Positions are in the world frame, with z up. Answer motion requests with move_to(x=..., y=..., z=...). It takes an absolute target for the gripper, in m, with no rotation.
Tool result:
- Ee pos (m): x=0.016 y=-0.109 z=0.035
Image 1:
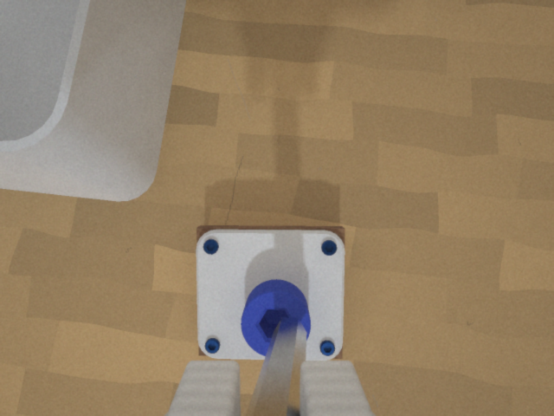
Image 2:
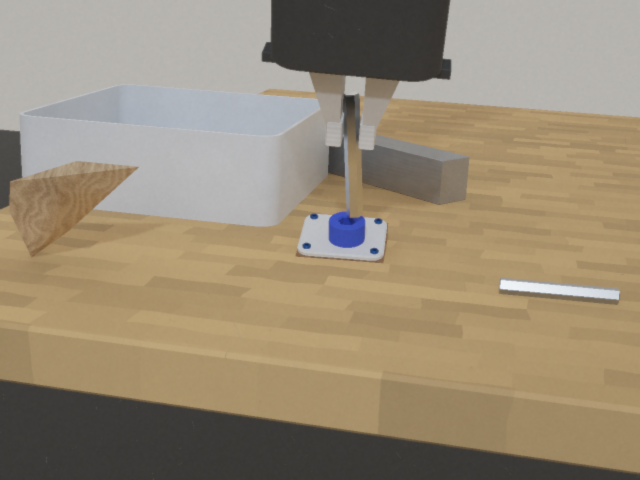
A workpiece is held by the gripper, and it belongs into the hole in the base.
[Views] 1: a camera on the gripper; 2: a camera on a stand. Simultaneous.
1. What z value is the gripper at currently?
0.035
